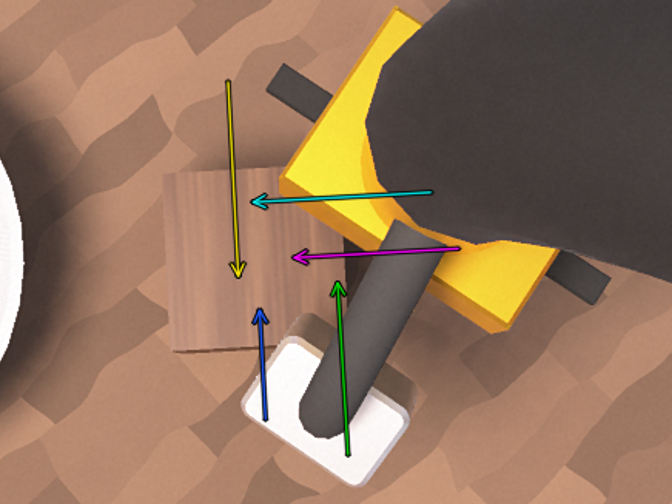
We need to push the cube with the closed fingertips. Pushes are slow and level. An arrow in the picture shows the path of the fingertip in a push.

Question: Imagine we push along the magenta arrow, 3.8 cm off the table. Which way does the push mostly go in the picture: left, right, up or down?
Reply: left

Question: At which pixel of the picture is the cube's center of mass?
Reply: [256, 263]

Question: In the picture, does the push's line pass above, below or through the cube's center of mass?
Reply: Through it

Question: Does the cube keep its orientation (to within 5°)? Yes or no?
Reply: Yes
